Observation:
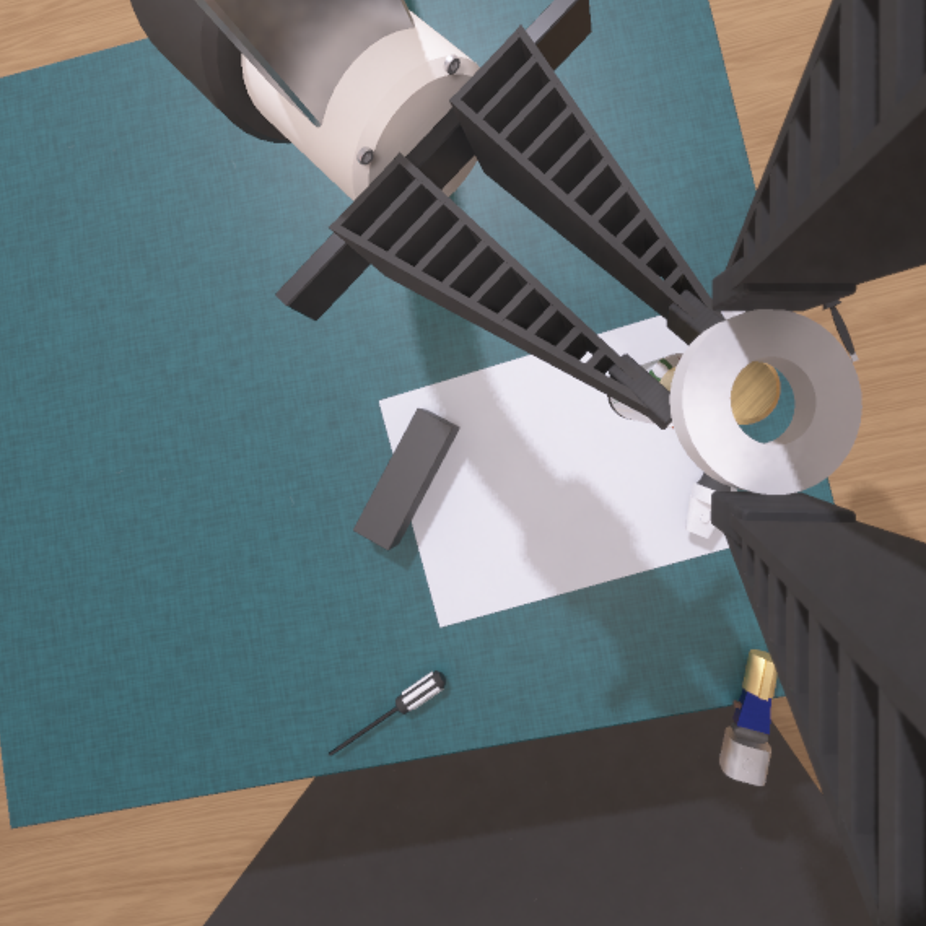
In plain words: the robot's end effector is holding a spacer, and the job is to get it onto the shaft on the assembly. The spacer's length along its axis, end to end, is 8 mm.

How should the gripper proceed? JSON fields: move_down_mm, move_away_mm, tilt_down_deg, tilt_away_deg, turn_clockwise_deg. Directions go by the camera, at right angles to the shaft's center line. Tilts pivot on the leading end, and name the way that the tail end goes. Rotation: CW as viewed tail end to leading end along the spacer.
{"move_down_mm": -3.1, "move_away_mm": -0.3, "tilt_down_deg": 3, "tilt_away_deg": -7, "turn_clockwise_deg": 0}
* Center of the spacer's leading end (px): (754,402)
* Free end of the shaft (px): (745,387)
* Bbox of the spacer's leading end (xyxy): [669, 317, 837, 490]
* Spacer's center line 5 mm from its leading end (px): (766,401)
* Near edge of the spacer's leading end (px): (669,404)
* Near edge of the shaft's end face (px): (714,388)
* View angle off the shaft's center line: 18.4°
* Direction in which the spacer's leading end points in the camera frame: [-0.08, 0.07, 0.99]
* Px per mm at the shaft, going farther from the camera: 4.8
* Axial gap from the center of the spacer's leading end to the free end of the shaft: 4.6 mm
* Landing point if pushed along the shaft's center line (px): (747,402)
